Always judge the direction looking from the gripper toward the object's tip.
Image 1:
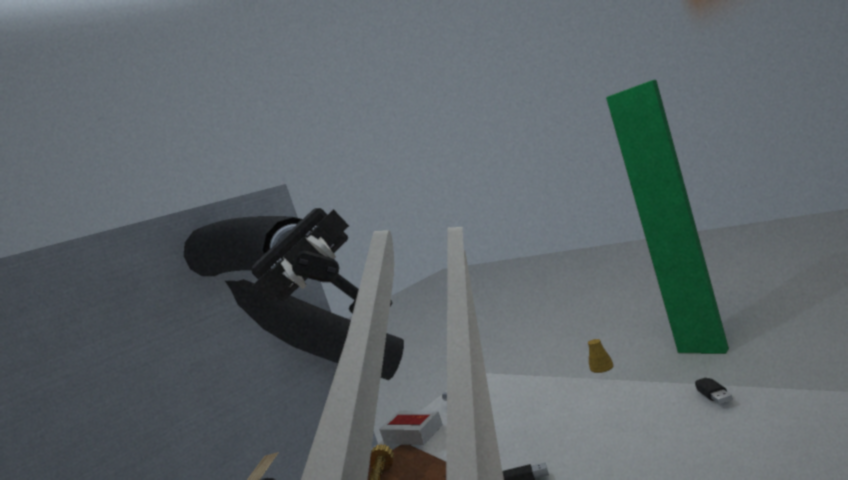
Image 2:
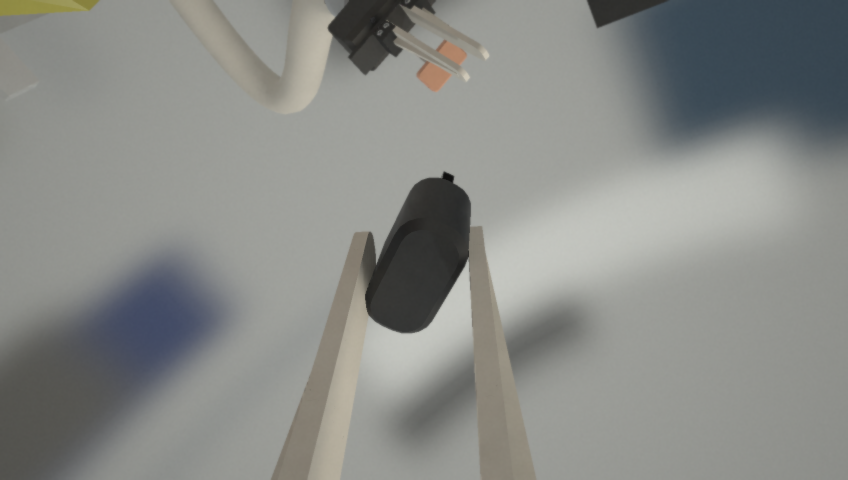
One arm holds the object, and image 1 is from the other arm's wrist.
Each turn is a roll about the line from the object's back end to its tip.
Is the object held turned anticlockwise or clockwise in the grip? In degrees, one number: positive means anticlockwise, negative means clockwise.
-29

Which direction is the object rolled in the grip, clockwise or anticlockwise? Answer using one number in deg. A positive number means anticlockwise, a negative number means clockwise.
-29
